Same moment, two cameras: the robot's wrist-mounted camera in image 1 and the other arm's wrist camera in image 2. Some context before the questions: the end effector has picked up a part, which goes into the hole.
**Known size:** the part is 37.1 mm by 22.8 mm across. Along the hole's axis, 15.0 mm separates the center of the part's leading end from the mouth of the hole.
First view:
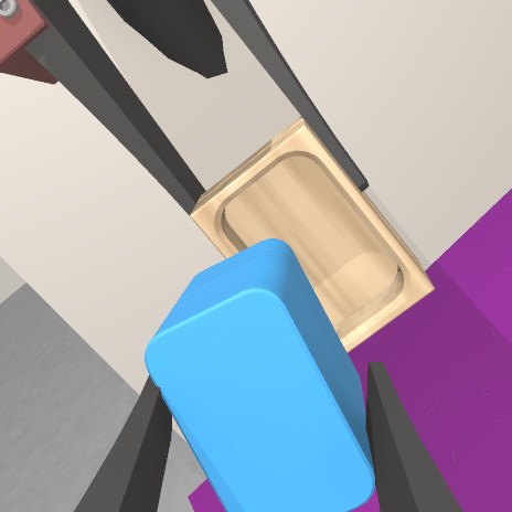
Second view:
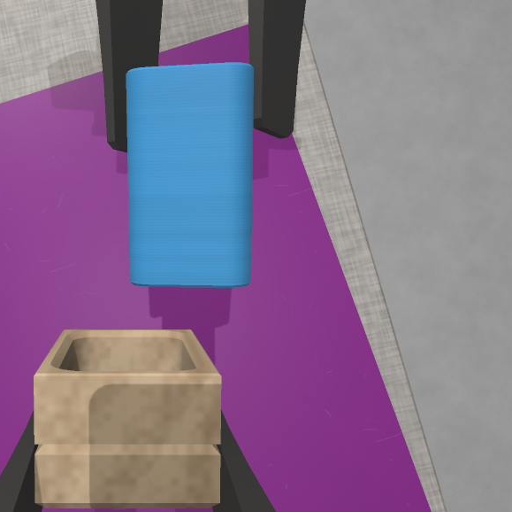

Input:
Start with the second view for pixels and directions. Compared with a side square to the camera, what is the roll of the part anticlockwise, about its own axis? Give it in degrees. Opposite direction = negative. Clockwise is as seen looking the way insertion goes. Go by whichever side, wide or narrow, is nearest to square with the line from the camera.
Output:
-4.4
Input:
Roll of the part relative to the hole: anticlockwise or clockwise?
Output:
Clockwise
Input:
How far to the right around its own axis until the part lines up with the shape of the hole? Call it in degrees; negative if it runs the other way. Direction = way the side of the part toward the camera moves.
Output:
10.8
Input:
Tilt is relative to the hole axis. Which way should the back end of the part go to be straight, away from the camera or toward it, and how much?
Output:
Away from the camera, 4.7 degrees.
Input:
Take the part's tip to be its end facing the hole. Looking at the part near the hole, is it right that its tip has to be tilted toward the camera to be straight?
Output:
Yes
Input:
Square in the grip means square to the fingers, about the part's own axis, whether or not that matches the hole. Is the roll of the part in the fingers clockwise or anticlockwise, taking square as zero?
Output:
Anticlockwise
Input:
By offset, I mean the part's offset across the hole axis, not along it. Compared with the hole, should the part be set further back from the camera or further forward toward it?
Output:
Further forward
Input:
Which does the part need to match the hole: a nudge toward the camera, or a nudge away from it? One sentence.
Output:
It needs a nudge toward the camera.
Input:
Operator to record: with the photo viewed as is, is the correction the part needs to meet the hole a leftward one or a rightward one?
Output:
Leftward
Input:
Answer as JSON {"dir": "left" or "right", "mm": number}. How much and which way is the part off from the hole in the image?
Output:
{"dir": "right", "mm": 14}
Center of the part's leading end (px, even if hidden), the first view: (274, 337)
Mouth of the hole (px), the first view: (313, 253)
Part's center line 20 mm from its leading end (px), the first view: (268, 374)
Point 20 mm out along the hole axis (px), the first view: (316, 283)
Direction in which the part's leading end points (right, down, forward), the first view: [0.06, -0.13, 0.99]
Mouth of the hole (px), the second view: (127, 347)
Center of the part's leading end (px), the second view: (195, 272)
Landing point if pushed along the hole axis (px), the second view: (194, 342)
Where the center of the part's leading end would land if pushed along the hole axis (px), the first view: (276, 310)
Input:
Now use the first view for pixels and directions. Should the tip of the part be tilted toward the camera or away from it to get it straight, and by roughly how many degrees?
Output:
Toward the camera, 4.3°
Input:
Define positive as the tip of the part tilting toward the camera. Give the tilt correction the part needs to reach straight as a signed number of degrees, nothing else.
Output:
4.3
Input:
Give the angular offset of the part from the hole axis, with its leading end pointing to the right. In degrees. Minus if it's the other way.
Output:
2.0
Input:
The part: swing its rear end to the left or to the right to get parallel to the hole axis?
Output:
Right
